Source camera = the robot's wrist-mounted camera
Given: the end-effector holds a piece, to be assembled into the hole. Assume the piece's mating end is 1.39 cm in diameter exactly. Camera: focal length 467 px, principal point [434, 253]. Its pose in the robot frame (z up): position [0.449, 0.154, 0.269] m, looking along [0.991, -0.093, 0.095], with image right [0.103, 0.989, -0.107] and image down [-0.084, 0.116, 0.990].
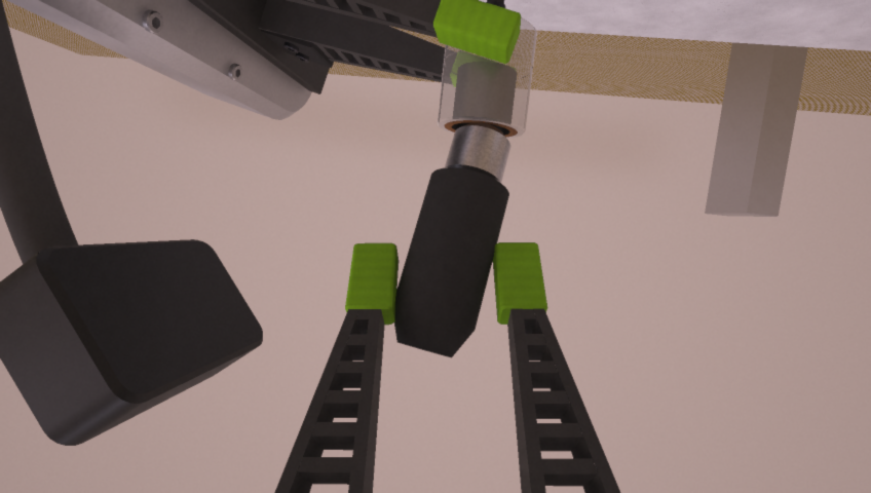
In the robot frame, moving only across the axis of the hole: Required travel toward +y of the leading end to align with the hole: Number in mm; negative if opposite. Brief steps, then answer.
Move to the right ≈ -1.0 mm, along [0.02, 1.00, 0.00]
Move further from the camera ≈ 3.5 mm, along [1.00, -0.02, 0.04]
y: -1.0 × 1.0 + 3.5 × -0.02 = -1.1 mm
Answer: -1.1
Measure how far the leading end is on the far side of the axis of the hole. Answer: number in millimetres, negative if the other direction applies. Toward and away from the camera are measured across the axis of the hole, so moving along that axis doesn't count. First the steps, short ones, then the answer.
Leading end at [484, 133], hole at [480, 129]
Gap along the axis ≈ 1.6 mm
Pushed straight in, it lands at [485, 126]
Its miss has a component of 3.2 px nearer to the camera
Scale that way ≈ 0.91 px/mm
Offset = 3.2 / 0.91 = 3.5 mm
Answer: -3.5
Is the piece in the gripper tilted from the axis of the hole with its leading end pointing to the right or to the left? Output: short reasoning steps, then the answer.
Leading end at [484, 133]
50 mm back along its center line: [427, 337]
If it were straight, that would be at [460, 338]
The difference has a component of 31.0 px to the left
At about 4.32 px/mm, that's 31.0 / 4.32 = 7.2 mm
Its tail end leans asin(7.2 / 50) = 8° that way, so its leading end points to the right
Answer: right
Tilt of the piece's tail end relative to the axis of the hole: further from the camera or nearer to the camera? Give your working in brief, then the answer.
If it were straight, the piece would be seen about 78° from end-on
It's seen about 62° from end-on
Its tail end leans 78 - 62 = 16° nearer to the camera, so its leading end points further from the camera
Answer: nearer
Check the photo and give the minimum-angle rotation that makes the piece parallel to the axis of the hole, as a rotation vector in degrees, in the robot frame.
[-8, 16, 0]
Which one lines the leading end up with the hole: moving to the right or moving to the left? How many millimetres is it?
1.0 mm left
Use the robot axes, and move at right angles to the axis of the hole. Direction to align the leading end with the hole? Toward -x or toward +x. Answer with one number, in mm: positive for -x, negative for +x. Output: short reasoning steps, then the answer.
Move to the right ≈ -1.0 mm, along [0.02, 1.00, 0.00]
Move further from the camera ≈ 3.5 mm, along [1.00, -0.02, 0.04]
x: -1.0 × 0.02 + 3.5 × 1.0 = 3.5 mm
Answer: -3.5
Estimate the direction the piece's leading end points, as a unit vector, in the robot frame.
[0.32, 0.14, -0.94]
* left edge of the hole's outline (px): [451, 126]
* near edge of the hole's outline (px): [481, 122]
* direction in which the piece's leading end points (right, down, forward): [0.27, -0.94, 0.21]
